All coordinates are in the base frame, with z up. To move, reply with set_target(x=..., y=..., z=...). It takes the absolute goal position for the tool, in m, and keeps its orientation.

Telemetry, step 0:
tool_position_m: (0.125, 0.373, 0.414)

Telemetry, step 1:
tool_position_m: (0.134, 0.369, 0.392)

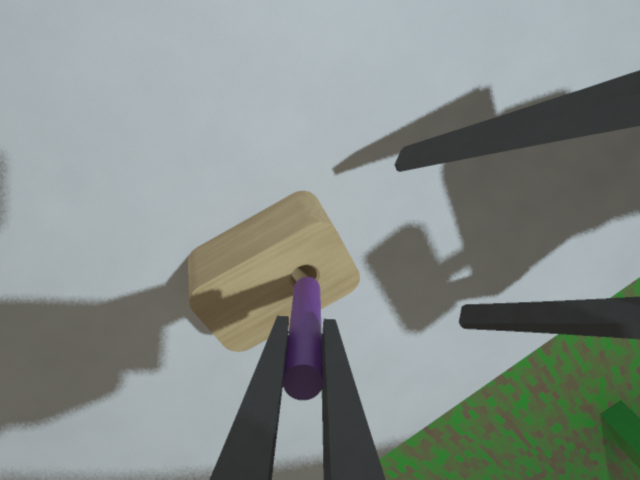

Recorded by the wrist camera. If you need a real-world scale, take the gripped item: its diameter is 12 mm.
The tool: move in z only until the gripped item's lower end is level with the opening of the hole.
set_target(x=0.134, y=0.369, z=0.380)
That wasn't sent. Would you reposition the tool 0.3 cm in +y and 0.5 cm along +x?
set_target(x=0.139, y=0.372, z=0.392)
